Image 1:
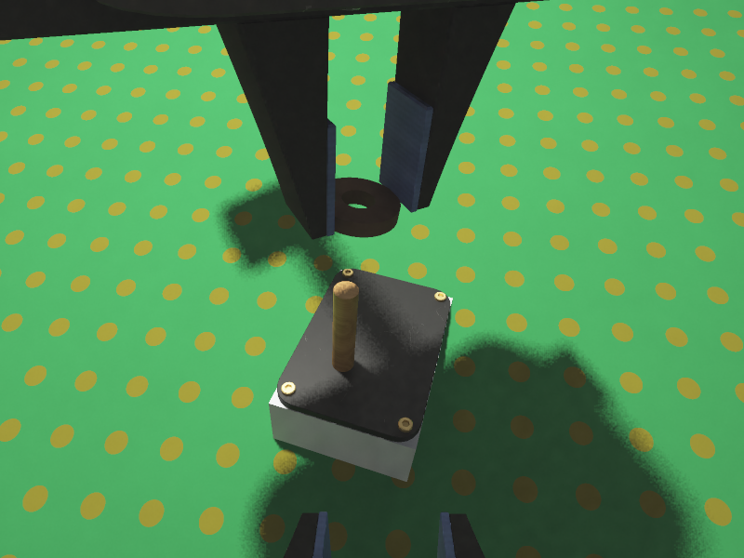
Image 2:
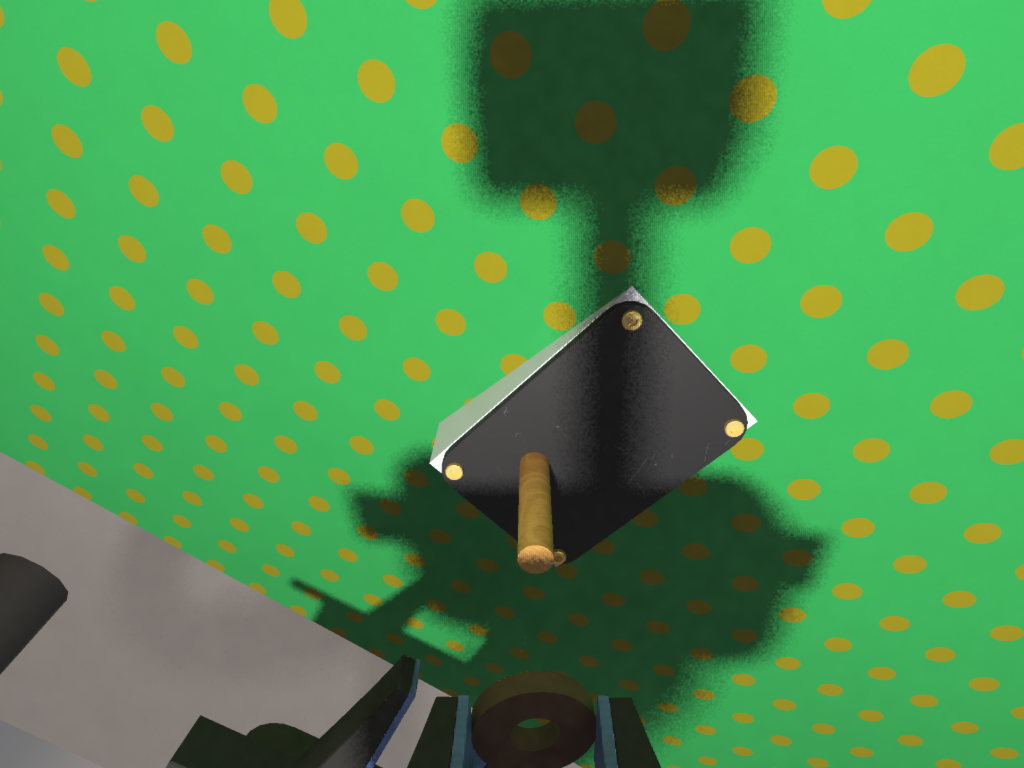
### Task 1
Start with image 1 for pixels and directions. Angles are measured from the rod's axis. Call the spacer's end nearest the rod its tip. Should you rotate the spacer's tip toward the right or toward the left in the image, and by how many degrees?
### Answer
Toward the right, 5°

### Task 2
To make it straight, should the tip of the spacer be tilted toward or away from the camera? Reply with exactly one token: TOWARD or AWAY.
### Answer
AWAY

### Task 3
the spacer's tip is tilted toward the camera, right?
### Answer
yes

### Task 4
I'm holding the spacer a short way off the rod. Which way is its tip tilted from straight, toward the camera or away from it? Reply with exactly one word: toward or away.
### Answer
toward

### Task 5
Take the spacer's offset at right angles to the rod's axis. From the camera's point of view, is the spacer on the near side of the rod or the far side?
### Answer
The near side.

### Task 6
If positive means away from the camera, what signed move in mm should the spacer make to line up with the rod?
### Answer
+5.5 mm

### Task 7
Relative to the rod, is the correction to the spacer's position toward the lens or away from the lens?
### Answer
Away from the lens

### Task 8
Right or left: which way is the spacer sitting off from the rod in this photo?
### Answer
right

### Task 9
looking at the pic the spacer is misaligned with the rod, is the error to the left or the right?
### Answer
to the right

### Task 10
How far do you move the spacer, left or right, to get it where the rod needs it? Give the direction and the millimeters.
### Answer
2.0 mm left
